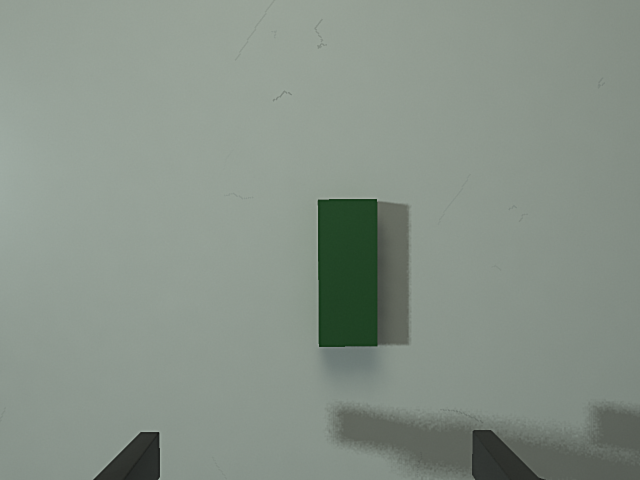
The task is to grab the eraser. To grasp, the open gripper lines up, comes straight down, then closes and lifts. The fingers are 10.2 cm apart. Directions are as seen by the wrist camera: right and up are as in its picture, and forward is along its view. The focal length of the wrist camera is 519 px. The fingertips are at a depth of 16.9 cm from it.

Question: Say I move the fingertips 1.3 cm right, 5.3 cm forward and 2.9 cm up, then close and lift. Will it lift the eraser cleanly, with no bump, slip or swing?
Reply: Yes

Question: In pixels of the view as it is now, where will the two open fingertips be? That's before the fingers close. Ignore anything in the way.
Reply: [229, 334] and [466, 333]

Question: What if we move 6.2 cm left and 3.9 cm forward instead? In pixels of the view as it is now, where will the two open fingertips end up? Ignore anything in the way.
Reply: [36, 414] and [290, 413]
